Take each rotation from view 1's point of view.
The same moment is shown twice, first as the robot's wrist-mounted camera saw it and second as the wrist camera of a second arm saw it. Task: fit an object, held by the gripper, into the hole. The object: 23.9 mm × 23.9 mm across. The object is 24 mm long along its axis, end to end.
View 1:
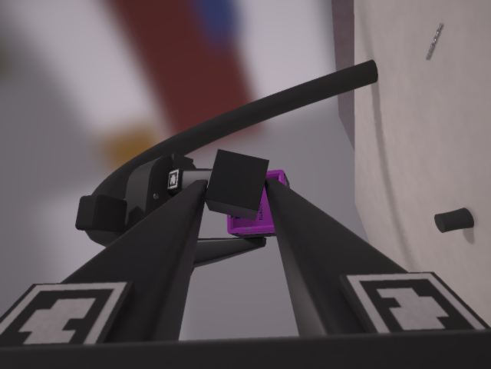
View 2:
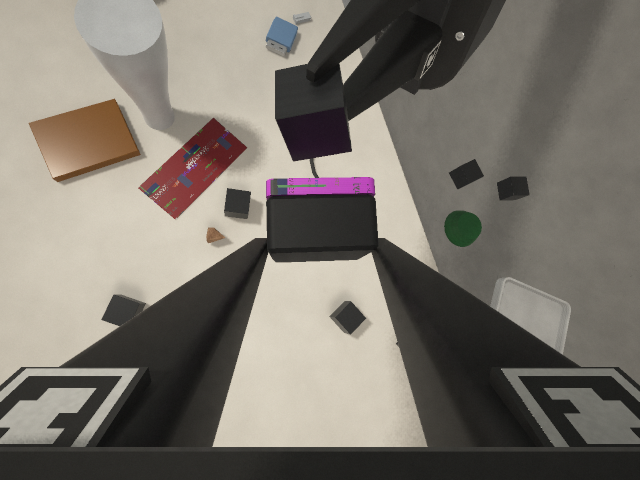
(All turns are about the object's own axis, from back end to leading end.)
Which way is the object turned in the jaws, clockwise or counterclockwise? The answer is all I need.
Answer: Clockwise
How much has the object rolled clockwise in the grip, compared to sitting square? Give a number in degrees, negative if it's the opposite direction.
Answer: 14
